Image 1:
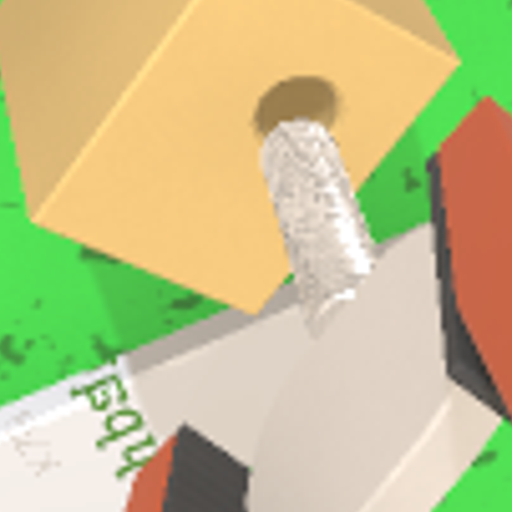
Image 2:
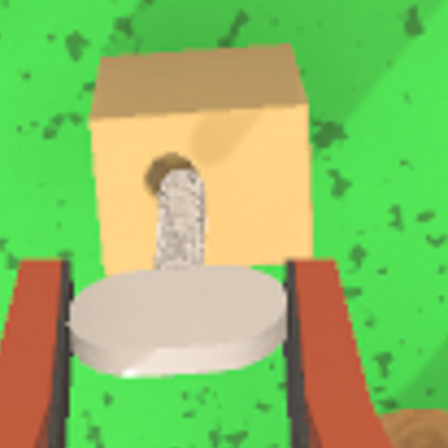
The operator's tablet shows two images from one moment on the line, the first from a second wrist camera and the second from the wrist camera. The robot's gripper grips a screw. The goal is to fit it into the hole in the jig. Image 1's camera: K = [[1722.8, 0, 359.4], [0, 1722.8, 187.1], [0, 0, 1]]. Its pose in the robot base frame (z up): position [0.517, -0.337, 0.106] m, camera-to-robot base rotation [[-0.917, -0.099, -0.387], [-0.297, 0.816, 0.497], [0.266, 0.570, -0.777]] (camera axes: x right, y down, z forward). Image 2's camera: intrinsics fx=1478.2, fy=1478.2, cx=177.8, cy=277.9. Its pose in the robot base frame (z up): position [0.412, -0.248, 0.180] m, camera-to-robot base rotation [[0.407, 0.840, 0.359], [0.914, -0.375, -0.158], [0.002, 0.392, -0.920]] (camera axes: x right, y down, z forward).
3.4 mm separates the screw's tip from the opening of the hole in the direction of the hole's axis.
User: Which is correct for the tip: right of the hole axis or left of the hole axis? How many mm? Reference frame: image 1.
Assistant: left, 1.2 mm
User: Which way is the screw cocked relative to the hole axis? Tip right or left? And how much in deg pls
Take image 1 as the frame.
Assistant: right, 3°
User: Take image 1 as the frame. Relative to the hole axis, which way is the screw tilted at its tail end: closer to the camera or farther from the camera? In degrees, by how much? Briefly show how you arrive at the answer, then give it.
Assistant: If it were straight, the screw would be seen about 37° from end-on
It's seen about 30° from end-on
Its tail end leans 37 - 30 = 7° closer to the camera, so its tip points farther from the camera
Answer: closer, 7°
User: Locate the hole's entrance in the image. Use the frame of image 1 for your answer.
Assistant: x=299, y=116
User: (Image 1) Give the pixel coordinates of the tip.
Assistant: x=298, y=152
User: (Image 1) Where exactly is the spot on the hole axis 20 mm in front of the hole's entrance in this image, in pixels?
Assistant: x=369, y=274
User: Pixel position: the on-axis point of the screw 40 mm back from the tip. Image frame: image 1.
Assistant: x=409, y=493
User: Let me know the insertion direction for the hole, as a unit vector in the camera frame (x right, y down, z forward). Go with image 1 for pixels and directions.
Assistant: [-0.27, -0.57, 0.78]
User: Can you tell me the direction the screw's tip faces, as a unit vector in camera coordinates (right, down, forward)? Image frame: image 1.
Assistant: [-0.19, -0.50, 0.85]
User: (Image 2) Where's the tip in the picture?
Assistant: x=182, y=189
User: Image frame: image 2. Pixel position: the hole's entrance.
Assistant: x=172, y=179
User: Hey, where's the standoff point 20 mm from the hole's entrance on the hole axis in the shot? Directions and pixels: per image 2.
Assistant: x=172, y=236
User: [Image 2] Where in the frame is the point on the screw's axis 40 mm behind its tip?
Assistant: x=176, y=361
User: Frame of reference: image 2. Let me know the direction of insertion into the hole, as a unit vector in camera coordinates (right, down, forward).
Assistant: [0.00, -0.39, 0.92]
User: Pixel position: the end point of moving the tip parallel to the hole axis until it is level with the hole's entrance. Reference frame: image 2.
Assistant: x=182, y=180
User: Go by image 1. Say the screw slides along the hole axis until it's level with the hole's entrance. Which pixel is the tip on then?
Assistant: x=287, y=128
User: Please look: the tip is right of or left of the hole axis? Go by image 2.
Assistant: right
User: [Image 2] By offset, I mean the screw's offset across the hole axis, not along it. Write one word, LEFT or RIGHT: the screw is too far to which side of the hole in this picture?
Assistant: RIGHT
